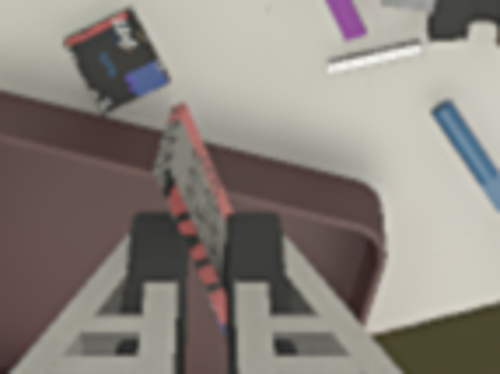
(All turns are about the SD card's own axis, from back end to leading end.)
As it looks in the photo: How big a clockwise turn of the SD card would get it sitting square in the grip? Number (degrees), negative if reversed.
22.2
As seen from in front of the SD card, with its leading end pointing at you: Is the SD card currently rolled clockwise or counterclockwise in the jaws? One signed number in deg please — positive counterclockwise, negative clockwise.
-22.2
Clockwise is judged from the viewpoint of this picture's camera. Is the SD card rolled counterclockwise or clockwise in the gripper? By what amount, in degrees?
22.2 degrees counterclockwise
